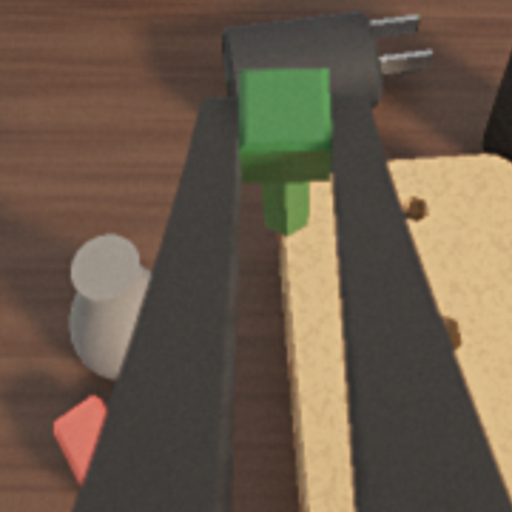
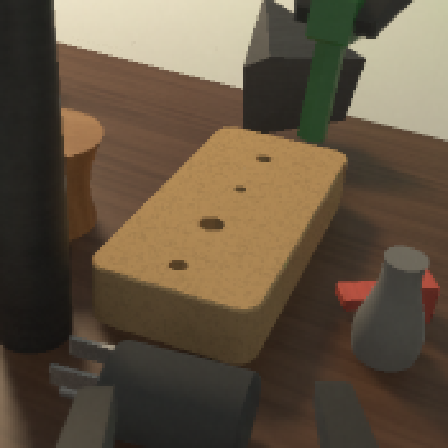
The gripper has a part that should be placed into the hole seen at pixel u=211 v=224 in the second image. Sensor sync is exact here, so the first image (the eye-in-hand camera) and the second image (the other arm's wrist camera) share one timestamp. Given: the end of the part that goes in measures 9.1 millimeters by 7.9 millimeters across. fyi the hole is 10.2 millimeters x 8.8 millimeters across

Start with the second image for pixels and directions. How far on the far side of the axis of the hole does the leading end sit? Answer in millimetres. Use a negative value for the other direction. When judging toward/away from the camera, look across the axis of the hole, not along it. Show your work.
The second image: leading end at [311, 137], hole at [211, 224]
The first image: leading end at [286, 212], hole at [439, 334]
Let g be the gap along the axis, d the offset away from the second image's camera, and s the offset to the right in the second image
s ≈ 29.4 mm
In the second image it looks 28.4 mm out along the axis: 0.86 g + 0.52 d - 0.03 s = 28.4
In the first image it looks 6.9 mm out along the axis: 0.38 g - 0.62 d - 0.69 s = 6.9
Solving: g = 44.2 mm, d = -16.8 mm
Answer: -16.8
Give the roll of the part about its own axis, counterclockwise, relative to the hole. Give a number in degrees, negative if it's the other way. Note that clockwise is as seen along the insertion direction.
-4
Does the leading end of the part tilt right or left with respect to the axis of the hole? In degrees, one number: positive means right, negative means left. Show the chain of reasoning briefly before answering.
Leading end at [311, 137]
30 mm back along its center line: [332, 38]
If it were straight, that would be at [325, 40]
The difference has a component of 7.0 px right
At about 3.52 px/mm, that's 7.0 / 3.52 = 2.0 mm
Its tail end leans asin(2.0 / 30) = 4° that way, so its leading end points left
Answer: -4
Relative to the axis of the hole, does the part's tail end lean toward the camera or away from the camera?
Away
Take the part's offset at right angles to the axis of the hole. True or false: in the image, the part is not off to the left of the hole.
True
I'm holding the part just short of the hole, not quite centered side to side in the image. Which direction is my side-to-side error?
Rightward.
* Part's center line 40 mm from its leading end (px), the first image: [284, 114]
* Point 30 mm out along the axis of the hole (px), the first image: [462, 275]
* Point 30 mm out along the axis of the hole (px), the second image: [217, 147]
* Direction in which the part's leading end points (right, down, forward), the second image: [-0.15, 0.87, 0.48]
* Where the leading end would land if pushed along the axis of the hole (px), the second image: [292, 259]
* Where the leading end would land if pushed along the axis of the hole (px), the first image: [283, 309]
